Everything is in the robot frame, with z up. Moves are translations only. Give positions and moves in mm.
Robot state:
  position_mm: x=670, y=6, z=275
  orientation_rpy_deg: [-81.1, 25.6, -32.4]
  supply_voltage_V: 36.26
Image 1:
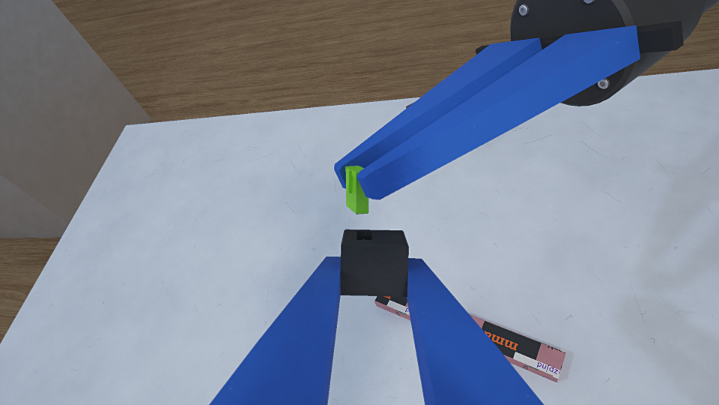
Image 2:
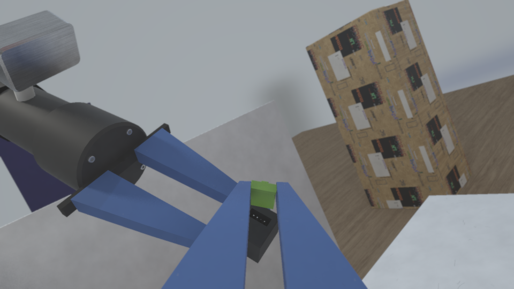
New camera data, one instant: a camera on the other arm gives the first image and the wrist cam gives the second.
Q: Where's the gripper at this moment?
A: x=670, y=6, z=275
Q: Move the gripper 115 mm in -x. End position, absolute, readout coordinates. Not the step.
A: x=555, y=6, z=275
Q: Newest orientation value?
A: [-81.1, 25.6, -32.4]
